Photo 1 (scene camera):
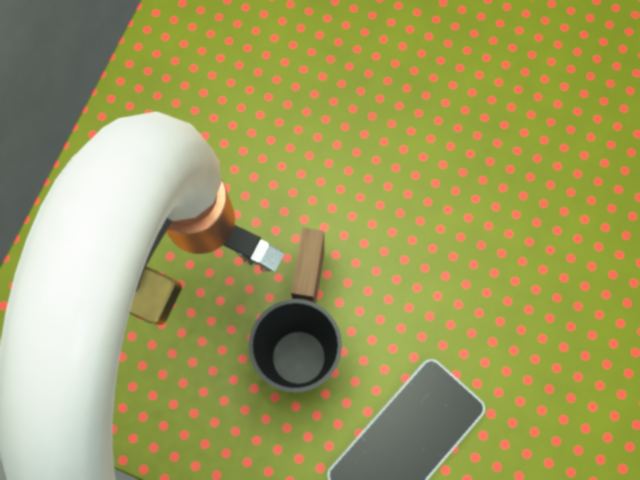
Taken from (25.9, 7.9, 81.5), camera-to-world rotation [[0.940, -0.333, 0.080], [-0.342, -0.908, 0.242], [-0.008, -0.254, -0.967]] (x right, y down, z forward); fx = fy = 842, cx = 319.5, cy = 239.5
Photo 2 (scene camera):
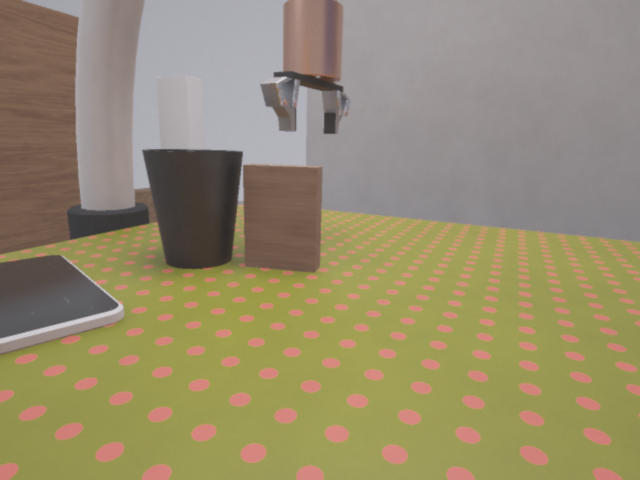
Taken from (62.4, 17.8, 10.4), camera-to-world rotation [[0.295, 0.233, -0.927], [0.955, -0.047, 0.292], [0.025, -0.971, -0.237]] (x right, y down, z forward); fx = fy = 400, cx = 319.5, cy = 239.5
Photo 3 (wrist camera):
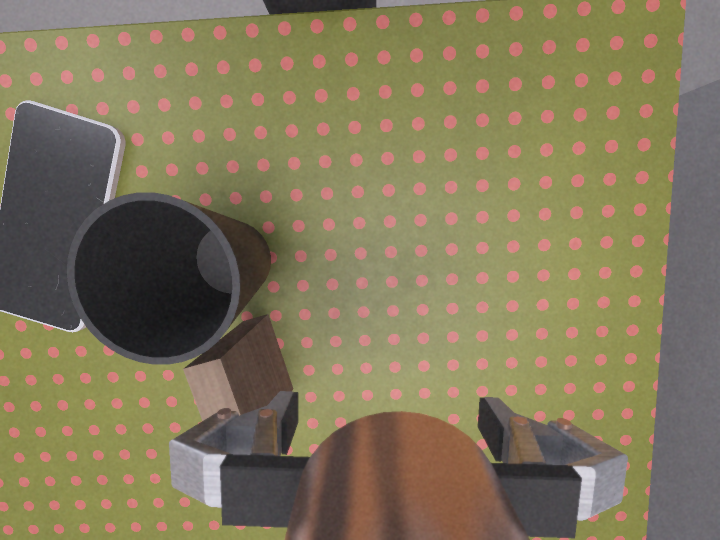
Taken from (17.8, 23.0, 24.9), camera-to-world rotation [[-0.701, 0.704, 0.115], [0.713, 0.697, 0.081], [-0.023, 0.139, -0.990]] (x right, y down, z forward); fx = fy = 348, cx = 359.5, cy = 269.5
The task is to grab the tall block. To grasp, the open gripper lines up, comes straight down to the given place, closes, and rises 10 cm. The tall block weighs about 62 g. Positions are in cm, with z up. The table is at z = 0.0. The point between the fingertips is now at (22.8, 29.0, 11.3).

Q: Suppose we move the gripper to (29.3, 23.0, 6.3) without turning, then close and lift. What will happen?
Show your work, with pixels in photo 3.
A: Open fingertips: (161, 366) and (292, 369)
Their height above the table: 6.3 cm
Way in: clear.
The fingers overlap it by 2.2 cm from their tips.
Width at the pads: 2.4 cm
Once gripped, the pads press on it head-on.
Weight: about 62 g
Center of mass: (249, 380), 1.9 cm horizontally from the middle of where it's gripped
The pads can hold that.
Answer: It's held firmly, and lifts cleanly.

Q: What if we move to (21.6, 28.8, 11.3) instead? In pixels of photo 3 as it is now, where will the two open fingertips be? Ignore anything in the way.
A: (313, 383) and (495, 388)

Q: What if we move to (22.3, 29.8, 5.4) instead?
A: (333, 357) and (461, 361)

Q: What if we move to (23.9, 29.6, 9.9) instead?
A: (297, 414) and (459, 419)

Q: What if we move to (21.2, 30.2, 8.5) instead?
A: (348, 371) and (499, 376)

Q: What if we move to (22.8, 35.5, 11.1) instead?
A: (406, 502) and (579, 508)

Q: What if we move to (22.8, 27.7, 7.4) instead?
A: (295, 351) and (438, 355)

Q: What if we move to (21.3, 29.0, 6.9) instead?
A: (333, 345) and (473, 349)
